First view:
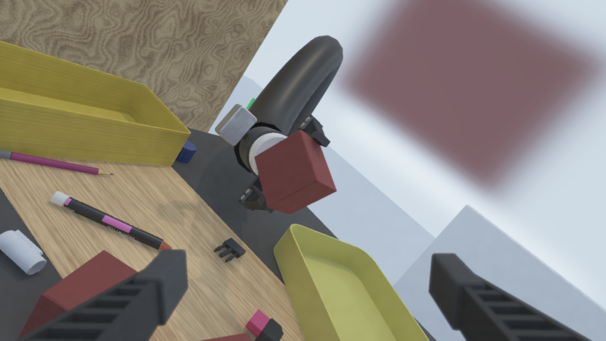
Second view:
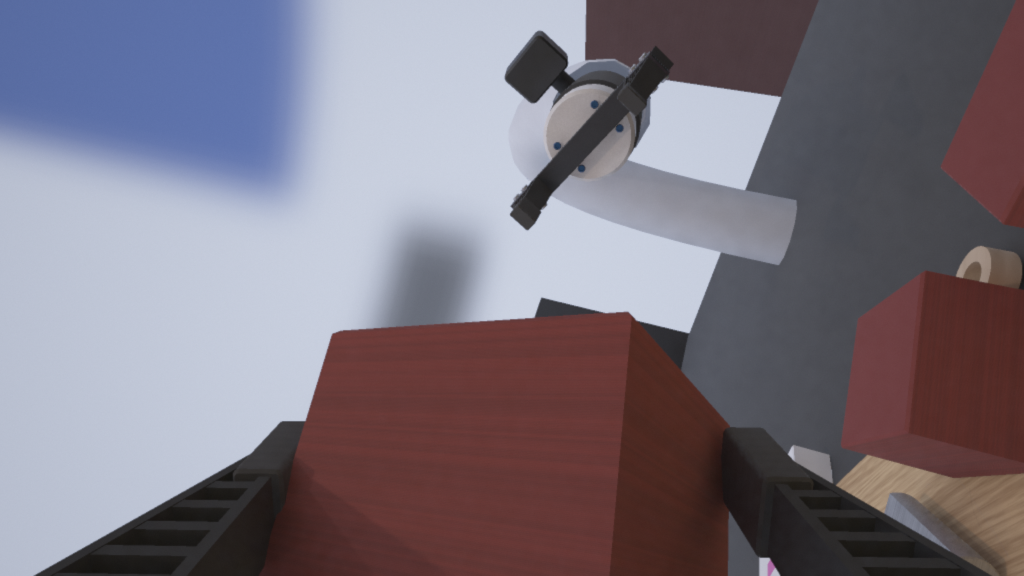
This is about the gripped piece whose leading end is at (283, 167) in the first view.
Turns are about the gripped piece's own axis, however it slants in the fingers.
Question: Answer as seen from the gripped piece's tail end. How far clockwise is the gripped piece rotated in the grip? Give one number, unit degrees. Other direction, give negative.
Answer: -30

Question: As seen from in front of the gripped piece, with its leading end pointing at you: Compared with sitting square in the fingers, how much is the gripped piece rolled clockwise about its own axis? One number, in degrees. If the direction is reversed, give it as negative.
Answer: 30
